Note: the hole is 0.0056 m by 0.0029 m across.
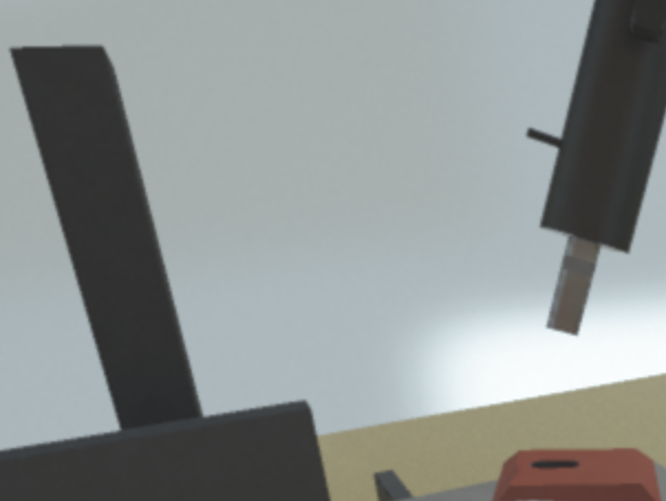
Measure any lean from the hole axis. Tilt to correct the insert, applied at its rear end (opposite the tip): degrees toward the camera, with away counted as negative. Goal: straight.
8°
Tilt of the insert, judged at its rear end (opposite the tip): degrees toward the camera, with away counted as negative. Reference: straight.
-8°
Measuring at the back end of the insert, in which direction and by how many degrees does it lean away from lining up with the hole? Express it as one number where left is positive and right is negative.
-16°
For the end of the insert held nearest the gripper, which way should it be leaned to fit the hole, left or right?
left
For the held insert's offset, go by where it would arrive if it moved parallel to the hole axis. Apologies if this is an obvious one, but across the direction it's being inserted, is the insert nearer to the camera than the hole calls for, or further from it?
further
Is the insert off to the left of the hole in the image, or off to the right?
It's off to the right.
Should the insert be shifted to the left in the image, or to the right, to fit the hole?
It should be shifted to the left.
